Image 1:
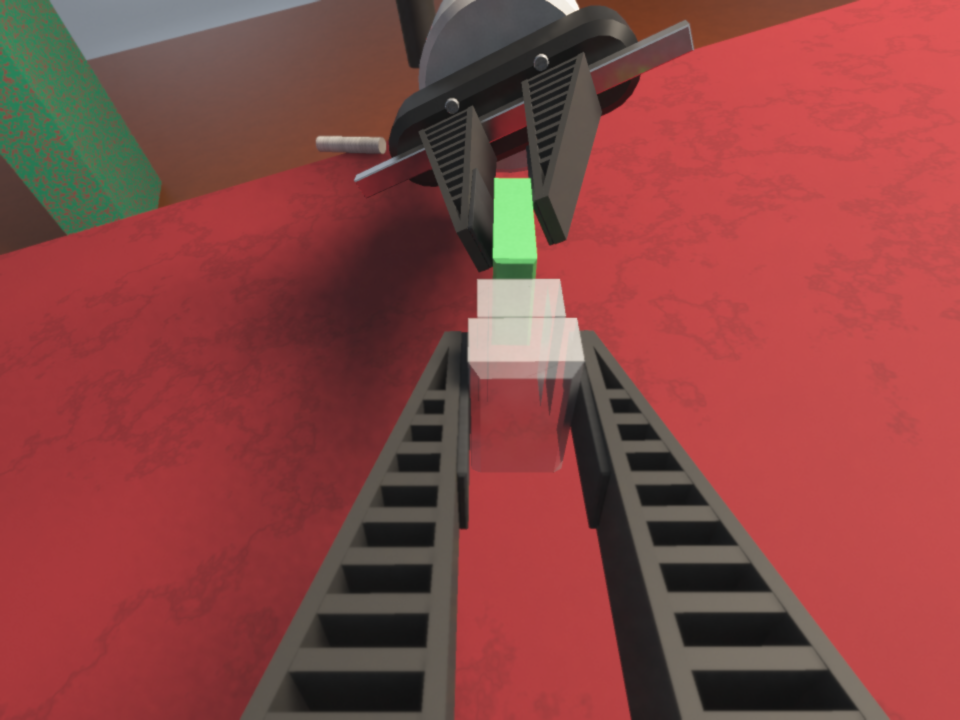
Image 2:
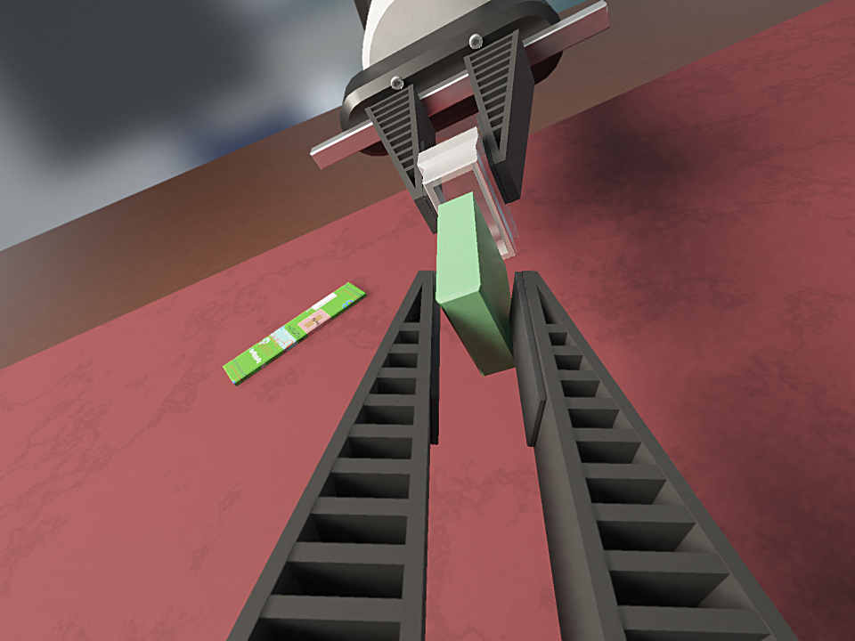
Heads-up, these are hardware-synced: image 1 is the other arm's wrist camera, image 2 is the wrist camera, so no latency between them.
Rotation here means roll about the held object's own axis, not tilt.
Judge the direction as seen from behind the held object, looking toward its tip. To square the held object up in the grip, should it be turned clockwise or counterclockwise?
clockwise
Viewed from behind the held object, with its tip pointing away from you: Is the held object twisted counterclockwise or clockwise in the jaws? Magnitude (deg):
counterclockwise, 24.9°
